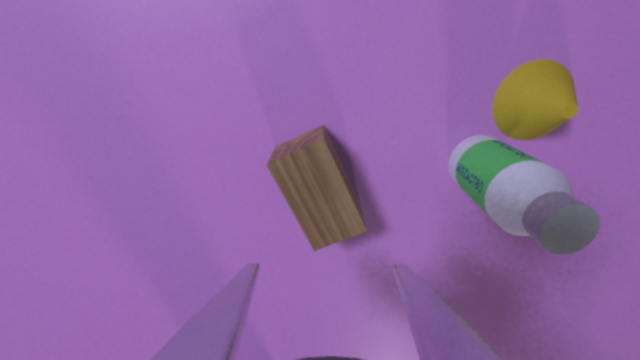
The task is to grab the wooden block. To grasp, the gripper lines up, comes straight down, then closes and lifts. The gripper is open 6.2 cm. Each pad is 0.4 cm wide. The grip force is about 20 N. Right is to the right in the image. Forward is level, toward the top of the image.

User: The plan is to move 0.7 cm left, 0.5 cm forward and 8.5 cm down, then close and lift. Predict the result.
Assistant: It's held firmly, and lifts cleanly.

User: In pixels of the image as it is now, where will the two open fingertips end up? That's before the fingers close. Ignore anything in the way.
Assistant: (271, 185) and (359, 185)

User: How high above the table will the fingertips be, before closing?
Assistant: 3.0 cm

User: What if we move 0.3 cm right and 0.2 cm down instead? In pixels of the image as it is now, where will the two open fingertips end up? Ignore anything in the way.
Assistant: (266, 264) and (398, 265)

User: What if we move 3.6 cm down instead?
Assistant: (271, 227) and (380, 228)

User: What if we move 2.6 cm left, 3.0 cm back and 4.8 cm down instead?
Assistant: (236, 258) and (333, 259)
